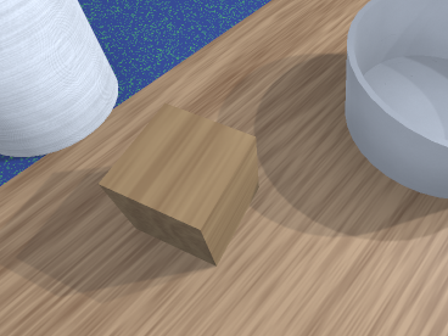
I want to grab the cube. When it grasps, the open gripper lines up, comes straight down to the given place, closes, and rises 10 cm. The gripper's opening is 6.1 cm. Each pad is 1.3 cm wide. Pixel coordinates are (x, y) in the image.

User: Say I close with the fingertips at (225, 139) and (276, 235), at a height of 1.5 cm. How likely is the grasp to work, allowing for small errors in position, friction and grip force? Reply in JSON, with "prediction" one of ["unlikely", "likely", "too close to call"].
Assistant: {"prediction": "unlikely"}
